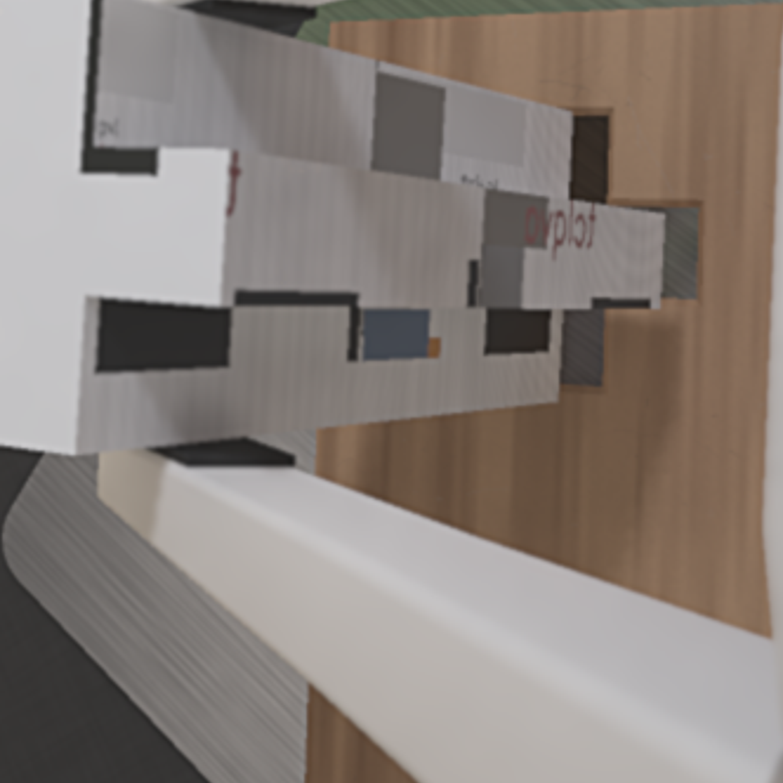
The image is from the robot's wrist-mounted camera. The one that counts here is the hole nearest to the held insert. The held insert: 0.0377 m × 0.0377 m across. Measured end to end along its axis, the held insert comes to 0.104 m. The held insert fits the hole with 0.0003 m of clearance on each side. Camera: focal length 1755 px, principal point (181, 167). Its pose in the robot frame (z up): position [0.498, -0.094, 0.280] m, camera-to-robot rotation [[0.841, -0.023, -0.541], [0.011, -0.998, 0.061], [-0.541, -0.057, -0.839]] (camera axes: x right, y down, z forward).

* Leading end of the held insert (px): (521, 253)
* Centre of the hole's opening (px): (560, 249)
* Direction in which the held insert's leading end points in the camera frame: [0.55, 0.07, 0.83]
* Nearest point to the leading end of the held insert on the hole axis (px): (507, 246)
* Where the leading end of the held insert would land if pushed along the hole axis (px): (574, 256)
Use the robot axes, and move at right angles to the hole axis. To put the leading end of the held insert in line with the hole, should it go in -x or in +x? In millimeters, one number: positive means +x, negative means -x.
-2.0
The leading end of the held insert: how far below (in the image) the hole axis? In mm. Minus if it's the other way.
0.9
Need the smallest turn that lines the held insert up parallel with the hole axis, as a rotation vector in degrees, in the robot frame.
[1, 1, 0]
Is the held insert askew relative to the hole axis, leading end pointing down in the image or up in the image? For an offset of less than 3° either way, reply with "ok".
ok
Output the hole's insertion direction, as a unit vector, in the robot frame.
[0.00, 0.00, -1.00]
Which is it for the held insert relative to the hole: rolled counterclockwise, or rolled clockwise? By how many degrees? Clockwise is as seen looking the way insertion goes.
Clockwise, 1°
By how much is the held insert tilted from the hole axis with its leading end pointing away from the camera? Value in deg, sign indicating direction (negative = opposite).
-1
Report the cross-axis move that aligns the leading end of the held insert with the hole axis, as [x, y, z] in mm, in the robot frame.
[-2.0, 1.0, 0.0]
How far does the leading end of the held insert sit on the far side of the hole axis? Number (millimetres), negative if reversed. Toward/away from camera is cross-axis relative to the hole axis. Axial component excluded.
-2.1
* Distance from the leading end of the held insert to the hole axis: 2.3 mm
